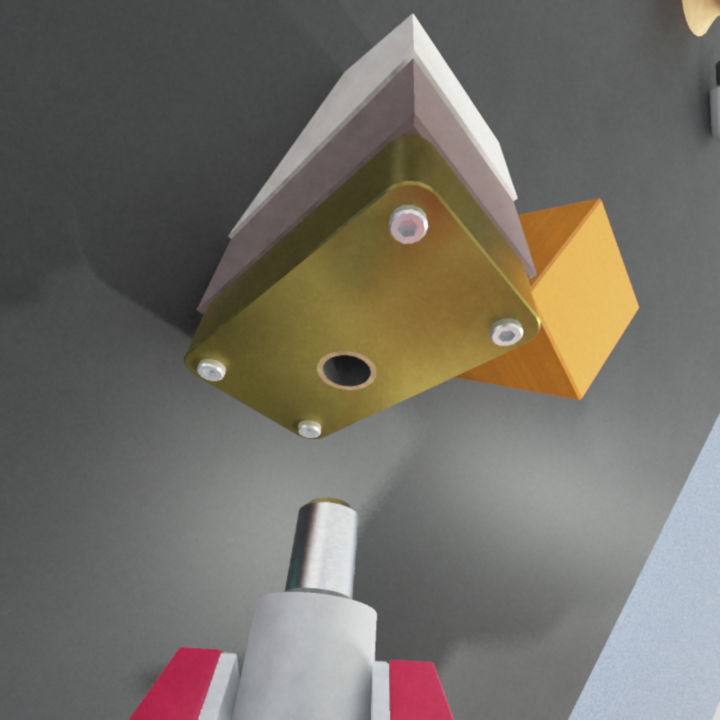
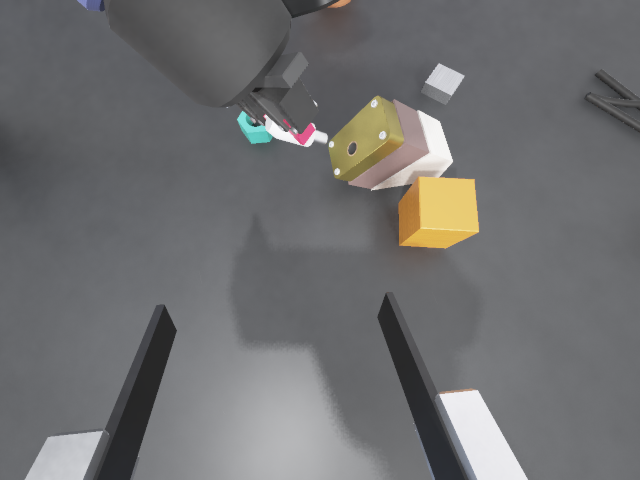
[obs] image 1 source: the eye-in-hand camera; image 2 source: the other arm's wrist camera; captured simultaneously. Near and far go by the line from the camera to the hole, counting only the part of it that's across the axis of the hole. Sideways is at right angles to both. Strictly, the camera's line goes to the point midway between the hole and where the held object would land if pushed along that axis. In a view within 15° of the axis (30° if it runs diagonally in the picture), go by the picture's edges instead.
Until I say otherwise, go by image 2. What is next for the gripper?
It's lined up and straight, so push it straight in.
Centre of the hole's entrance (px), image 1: (346, 371)
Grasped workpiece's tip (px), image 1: (329, 506)
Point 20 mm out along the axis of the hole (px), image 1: (335, 463)
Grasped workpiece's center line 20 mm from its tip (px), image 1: (309, 664)
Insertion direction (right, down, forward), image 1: [0.07, -0.74, 0.67]
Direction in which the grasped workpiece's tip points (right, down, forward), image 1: [0.08, -0.74, 0.67]
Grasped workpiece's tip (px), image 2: (324, 140)
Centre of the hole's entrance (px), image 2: (352, 148)
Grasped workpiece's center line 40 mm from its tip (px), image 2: (275, 124)
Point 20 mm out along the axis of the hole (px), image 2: (332, 142)
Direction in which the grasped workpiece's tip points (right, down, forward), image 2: [0.82, 0.02, 0.58]
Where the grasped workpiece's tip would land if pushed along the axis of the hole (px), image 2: (352, 148)
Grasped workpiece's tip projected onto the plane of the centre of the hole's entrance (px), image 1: (346, 371)
